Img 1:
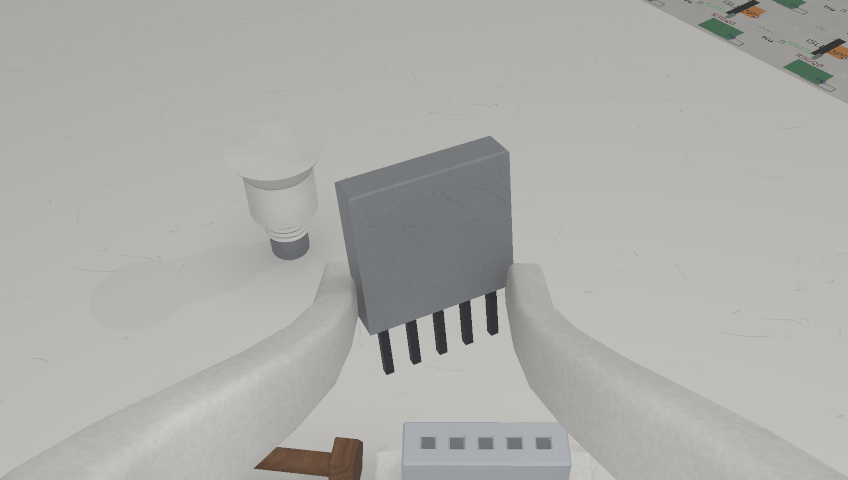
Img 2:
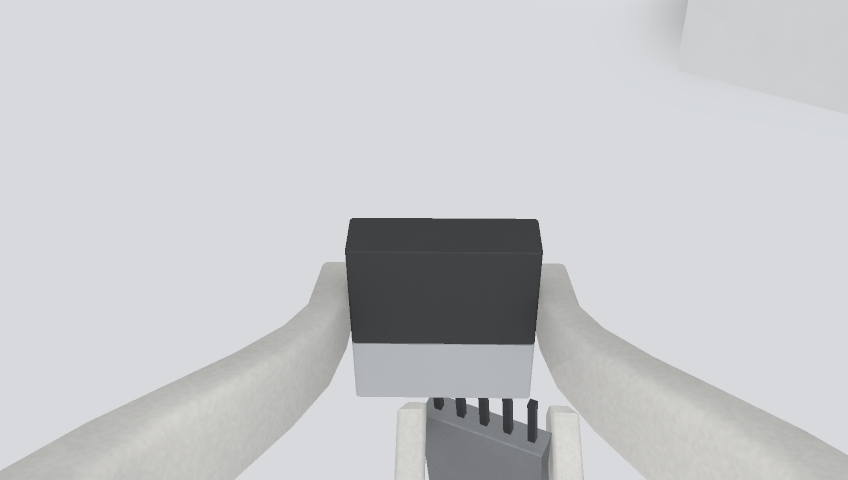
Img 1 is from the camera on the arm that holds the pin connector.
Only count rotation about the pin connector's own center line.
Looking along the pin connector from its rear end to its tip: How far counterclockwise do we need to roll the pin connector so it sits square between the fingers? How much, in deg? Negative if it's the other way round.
-25
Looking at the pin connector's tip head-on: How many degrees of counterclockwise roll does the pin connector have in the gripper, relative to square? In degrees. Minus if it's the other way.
-25
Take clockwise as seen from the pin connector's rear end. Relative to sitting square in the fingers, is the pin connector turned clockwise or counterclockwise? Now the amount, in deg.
Counterclockwise, 25°
